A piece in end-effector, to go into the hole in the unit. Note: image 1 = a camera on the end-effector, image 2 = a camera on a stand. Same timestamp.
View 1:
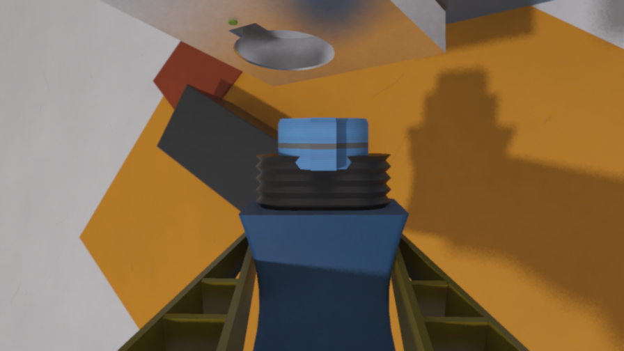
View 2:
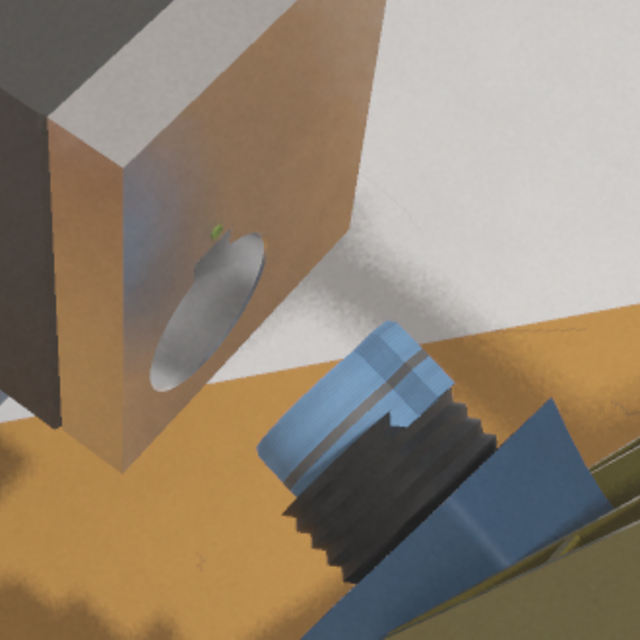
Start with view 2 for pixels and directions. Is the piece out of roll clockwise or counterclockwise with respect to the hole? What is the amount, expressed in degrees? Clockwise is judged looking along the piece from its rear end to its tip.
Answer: clockwise, 33°

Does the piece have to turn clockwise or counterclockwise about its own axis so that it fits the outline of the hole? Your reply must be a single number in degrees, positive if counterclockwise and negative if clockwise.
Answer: 33

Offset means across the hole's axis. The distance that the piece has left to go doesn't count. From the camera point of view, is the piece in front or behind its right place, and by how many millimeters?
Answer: Behind, 12 mm

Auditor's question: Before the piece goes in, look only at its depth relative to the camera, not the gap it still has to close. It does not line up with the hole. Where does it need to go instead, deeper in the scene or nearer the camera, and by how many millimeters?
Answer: Nearer the camera, 12 mm

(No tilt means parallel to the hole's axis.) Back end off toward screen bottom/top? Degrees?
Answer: Toward screen bottom, 12°

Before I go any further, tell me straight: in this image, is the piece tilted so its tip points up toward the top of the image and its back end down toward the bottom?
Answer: Yes

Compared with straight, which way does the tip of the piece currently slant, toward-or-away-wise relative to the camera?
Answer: Toward the camera
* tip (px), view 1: (323, 118)
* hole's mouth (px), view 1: (284, 52)
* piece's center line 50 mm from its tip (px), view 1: (323, 315)
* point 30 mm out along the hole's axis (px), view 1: (277, 172)
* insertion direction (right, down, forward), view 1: [0.04, -0.98, 0.20]
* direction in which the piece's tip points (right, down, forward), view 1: [-0.01, -1.00, -0.06]
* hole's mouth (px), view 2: (210, 312)
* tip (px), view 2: (314, 393)
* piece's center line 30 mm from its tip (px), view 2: (473, 561)
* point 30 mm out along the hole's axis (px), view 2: (398, 442)
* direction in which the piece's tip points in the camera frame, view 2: [-0.68, -0.71, 0.18]
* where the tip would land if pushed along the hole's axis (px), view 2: (228, 333)
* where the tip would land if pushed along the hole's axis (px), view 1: (325, 63)
